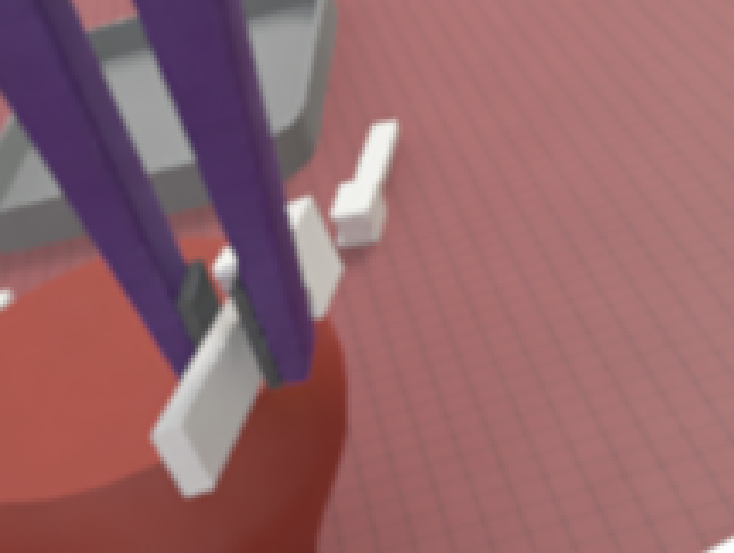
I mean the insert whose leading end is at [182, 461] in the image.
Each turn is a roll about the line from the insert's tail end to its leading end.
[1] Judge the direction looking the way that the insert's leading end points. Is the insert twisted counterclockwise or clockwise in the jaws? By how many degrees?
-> Clockwise, 9.1 deg

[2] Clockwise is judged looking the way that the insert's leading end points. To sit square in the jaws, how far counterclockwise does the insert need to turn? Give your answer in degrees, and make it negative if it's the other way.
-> 9.1

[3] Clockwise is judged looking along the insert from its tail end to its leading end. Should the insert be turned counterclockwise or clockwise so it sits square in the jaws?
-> Counterclockwise
